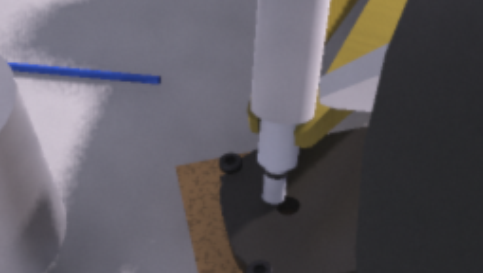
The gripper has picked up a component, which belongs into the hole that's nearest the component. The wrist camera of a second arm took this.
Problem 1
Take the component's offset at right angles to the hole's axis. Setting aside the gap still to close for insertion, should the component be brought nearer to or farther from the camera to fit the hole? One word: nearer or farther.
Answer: nearer
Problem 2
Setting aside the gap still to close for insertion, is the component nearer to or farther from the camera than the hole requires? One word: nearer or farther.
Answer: farther
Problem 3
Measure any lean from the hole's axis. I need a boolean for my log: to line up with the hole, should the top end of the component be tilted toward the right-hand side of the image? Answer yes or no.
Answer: no
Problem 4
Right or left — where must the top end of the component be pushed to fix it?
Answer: It must be pushed to the left.
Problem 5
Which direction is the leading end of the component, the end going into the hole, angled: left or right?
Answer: left
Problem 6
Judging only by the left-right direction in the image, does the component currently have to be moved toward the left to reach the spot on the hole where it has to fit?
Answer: No
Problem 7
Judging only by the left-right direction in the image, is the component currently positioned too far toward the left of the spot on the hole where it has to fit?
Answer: Yes
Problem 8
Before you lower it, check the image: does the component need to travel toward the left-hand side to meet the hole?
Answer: No
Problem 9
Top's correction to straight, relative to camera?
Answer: 17° toward the camera.
